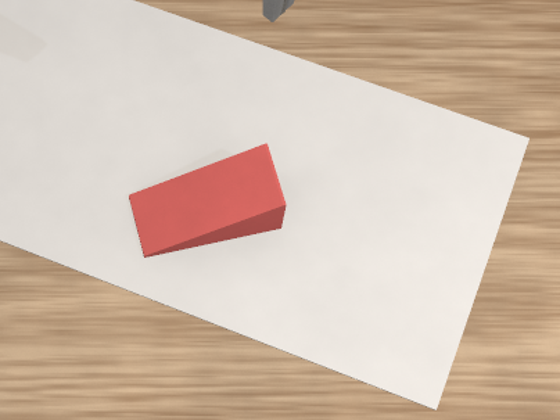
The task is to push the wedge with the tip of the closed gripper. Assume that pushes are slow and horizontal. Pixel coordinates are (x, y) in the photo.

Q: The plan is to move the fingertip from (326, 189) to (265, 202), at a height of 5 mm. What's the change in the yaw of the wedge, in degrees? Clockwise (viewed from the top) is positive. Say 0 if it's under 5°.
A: 0
